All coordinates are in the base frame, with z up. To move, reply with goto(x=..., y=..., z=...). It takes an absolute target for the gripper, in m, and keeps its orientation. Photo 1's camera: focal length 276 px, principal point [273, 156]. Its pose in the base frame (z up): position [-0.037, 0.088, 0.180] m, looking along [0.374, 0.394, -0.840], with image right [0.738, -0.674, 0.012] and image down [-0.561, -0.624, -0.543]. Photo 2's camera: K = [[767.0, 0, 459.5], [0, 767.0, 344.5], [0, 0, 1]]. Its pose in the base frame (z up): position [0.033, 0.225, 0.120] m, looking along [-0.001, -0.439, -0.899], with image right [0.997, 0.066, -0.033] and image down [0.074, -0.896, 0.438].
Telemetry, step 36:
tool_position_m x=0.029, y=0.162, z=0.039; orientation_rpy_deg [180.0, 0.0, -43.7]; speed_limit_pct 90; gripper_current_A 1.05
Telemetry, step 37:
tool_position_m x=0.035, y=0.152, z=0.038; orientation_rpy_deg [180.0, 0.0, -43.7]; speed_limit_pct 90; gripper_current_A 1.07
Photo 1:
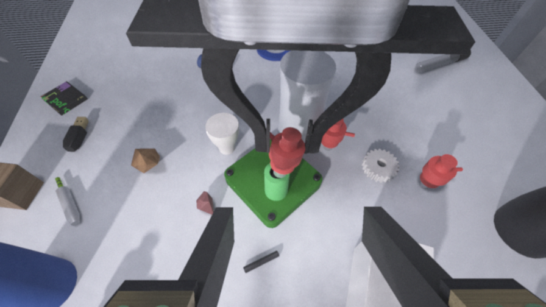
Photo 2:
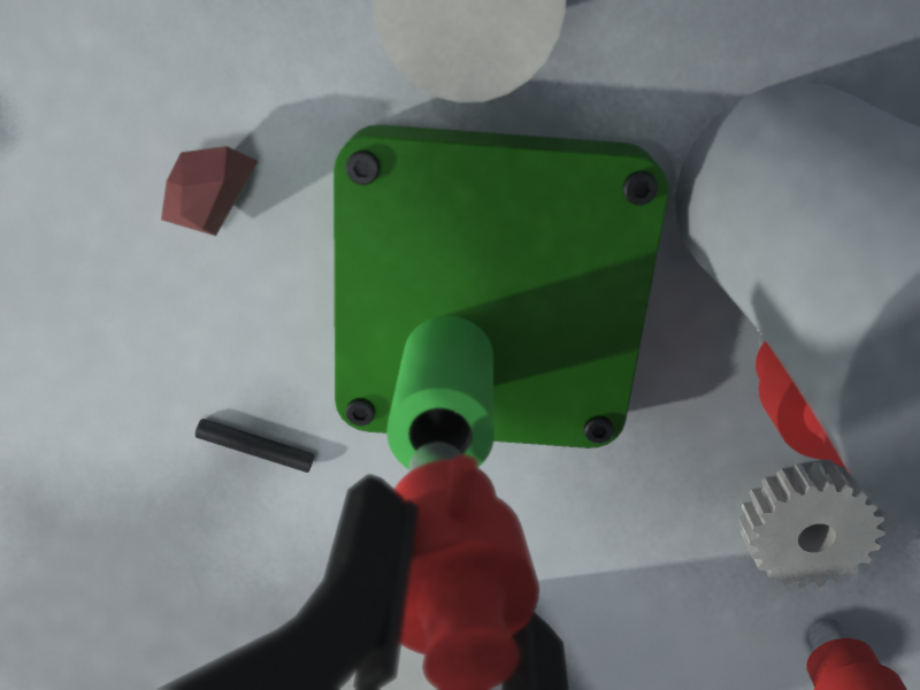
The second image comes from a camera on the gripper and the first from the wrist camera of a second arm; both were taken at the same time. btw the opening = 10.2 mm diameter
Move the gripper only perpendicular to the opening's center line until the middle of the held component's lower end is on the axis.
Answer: goto(x=0.035, y=0.155, z=0.038)
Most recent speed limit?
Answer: 90%
